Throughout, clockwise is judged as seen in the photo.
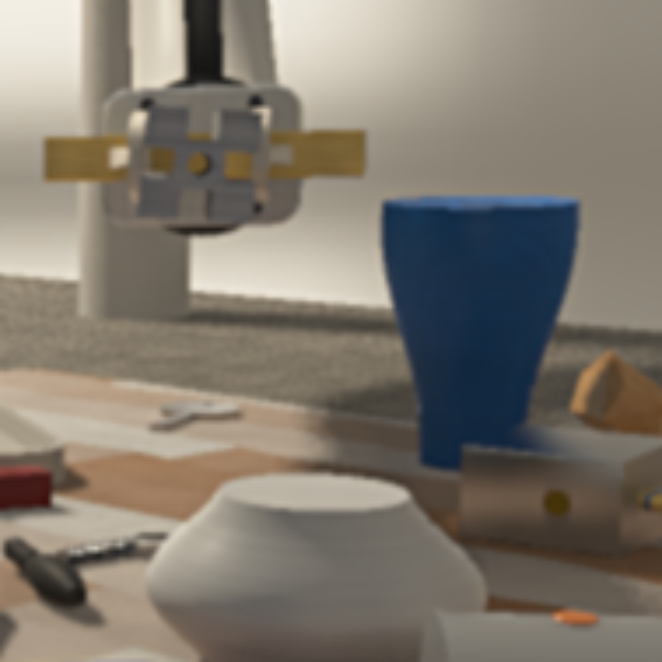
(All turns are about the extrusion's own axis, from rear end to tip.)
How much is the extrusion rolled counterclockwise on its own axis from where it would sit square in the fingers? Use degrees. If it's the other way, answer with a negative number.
-5
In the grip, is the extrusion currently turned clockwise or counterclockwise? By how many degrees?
5° clockwise
